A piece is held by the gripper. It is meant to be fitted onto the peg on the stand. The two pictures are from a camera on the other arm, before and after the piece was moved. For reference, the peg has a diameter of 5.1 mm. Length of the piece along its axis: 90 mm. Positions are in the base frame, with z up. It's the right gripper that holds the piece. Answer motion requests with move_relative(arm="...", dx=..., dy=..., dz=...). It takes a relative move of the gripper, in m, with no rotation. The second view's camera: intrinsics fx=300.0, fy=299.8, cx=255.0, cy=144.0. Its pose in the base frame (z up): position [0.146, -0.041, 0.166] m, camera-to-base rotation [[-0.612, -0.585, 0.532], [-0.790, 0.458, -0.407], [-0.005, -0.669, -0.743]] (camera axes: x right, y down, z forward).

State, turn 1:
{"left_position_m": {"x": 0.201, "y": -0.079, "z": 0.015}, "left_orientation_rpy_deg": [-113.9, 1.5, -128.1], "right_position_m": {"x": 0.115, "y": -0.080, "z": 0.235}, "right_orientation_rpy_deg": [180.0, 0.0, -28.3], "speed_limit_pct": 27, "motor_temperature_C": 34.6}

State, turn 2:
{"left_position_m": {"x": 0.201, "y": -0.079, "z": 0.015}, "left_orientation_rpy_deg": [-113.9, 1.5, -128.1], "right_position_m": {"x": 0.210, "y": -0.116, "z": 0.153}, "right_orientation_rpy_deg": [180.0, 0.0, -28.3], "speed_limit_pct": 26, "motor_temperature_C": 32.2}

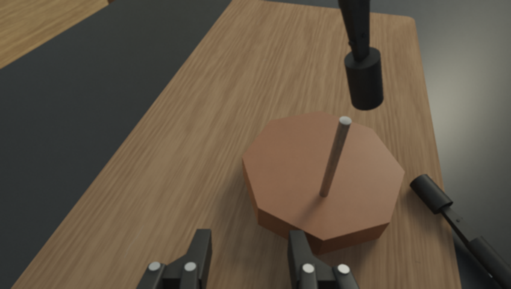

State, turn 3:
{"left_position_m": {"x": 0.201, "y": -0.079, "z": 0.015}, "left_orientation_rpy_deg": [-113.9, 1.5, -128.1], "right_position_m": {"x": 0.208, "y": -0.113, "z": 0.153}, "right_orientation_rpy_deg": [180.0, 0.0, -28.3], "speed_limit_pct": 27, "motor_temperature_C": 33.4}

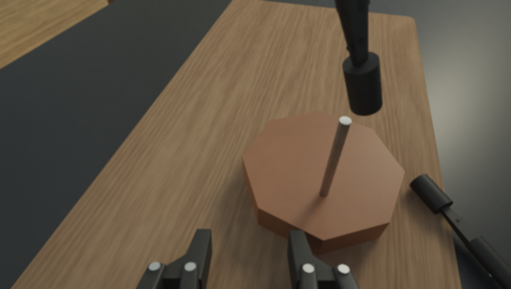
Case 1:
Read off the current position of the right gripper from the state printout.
{"x": 0.208, "y": -0.113, "z": 0.153}

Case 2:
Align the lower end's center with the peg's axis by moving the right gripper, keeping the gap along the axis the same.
move_relative(arm="right", dx=0.003, dy=0.006, dz=0.000)

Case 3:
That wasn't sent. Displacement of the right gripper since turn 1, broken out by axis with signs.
{"x": 0.093, "y": -0.033, "z": -0.082}
